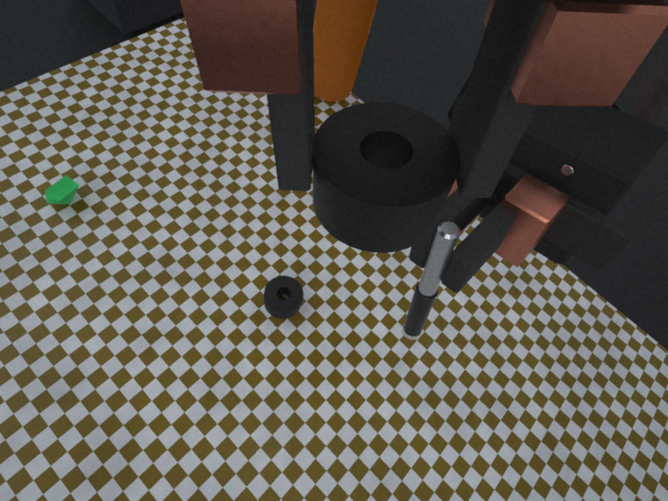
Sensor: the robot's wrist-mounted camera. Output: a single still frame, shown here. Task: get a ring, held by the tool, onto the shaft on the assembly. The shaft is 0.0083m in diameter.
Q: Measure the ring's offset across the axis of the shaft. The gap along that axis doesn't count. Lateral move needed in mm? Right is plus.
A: 26.4 mm
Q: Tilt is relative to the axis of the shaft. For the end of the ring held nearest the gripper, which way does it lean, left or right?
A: right
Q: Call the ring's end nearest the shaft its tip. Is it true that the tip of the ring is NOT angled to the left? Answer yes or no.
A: no
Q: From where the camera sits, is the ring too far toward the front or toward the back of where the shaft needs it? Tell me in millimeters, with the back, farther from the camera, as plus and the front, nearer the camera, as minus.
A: -10.2 mm
